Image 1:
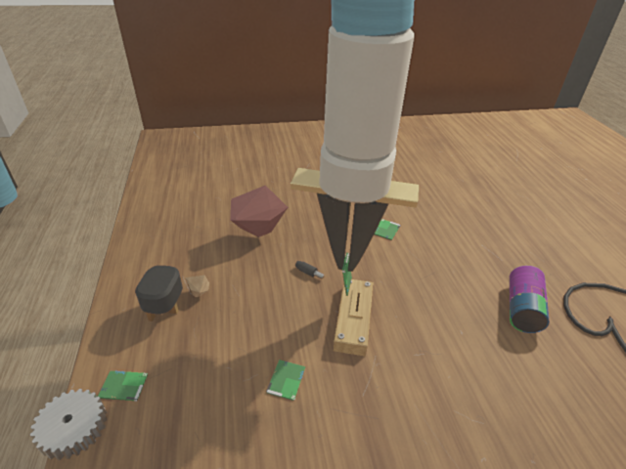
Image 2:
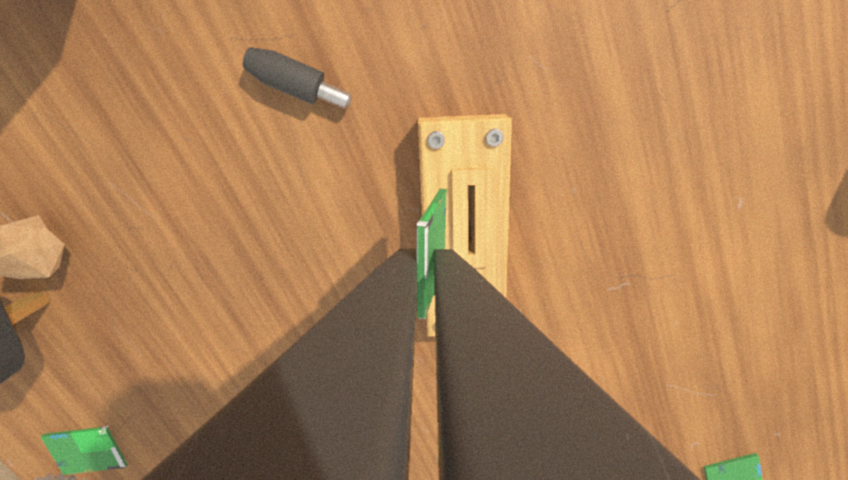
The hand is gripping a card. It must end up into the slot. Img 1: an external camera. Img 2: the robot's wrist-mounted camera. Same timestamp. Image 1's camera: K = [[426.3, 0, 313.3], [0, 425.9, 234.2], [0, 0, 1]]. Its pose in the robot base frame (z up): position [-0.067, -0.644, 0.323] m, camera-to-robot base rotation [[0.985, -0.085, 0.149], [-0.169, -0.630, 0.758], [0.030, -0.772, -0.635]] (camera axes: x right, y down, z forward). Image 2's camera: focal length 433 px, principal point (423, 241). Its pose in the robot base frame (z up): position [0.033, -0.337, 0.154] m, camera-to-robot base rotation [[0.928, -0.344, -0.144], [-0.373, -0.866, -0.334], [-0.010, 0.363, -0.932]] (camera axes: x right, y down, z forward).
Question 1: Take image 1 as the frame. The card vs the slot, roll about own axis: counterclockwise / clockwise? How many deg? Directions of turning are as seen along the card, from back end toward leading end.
3° clockwise
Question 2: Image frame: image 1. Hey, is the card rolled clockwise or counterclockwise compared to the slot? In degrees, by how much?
3° clockwise
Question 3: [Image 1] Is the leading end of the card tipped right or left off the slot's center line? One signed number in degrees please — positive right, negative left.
11
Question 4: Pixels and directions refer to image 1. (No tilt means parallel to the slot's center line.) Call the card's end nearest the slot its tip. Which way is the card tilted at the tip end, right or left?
Right
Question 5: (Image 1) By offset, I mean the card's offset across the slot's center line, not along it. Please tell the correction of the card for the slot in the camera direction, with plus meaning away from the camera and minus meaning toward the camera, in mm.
-3.4 mm
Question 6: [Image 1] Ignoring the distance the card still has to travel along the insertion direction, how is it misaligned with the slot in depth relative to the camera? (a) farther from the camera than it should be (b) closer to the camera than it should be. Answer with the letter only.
a
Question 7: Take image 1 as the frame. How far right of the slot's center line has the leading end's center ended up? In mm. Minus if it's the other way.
-10.1
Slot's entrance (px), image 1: (357, 302)
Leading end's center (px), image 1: (349, 286)
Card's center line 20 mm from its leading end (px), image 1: (346, 271)
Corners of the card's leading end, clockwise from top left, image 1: (349, 277), (352, 277), (348, 296), (345, 296)
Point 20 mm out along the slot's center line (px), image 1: (359, 287)
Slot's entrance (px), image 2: (471, 220)
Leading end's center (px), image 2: (442, 227)
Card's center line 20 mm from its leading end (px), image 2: (430, 253)
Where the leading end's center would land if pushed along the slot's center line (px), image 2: (440, 212)
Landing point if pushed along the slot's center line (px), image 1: (347, 297)
